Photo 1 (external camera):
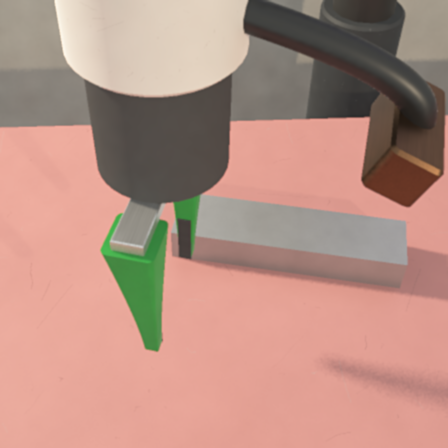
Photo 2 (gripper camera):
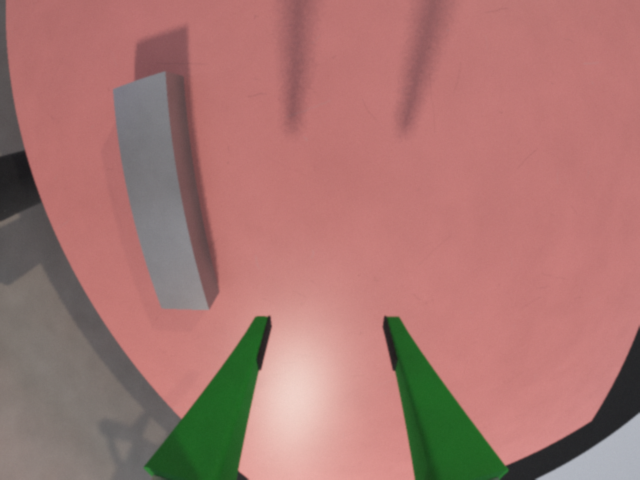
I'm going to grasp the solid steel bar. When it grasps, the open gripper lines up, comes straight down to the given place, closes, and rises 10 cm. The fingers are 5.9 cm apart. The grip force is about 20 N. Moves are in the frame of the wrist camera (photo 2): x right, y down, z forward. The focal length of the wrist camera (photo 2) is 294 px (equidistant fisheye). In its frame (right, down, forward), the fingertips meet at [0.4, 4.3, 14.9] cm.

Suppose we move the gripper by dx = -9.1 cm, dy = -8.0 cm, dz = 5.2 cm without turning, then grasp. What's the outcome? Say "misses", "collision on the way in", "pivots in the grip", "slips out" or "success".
collision on the way in
